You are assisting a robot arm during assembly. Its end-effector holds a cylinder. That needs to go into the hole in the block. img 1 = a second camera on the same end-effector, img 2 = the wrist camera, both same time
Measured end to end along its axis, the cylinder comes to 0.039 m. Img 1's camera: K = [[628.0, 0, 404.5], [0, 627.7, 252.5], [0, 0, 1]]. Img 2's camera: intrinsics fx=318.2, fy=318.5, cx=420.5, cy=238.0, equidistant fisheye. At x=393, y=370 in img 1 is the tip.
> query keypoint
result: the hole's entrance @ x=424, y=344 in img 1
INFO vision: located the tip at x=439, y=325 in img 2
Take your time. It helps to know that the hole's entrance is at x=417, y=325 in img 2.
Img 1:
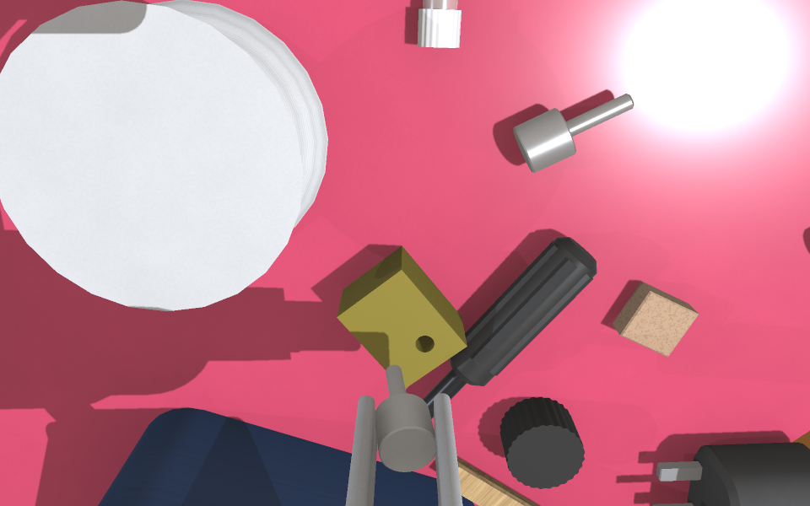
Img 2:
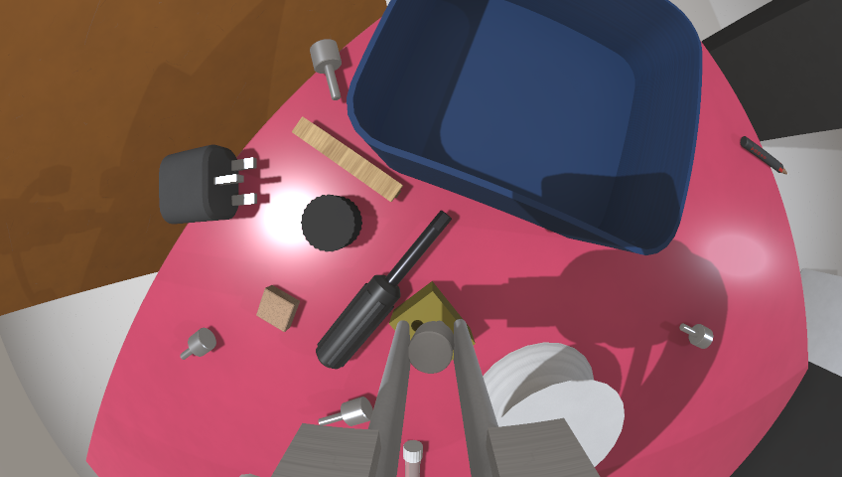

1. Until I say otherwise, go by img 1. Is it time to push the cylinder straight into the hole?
No. Tilt the cylinder's tail end 7° left and 5° to the near side, pivoting on its tip. Move the cylinder 11 mm right and 4 mm to the near side. Then slide it straight in.
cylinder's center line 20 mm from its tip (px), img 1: x=400, y=407
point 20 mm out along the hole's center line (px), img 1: x=426, y=373
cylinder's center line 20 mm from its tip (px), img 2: x=435, y=338
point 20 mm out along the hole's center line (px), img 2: x=416, y=340
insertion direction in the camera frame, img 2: [0.02, -0.09, 1.00]
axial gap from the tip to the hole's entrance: 11 mm
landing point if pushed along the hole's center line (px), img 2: x=438, y=318
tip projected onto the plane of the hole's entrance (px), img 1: x=393, y=354
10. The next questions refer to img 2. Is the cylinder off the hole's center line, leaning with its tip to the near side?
no
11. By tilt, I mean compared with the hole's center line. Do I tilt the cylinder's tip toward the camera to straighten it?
Yes.
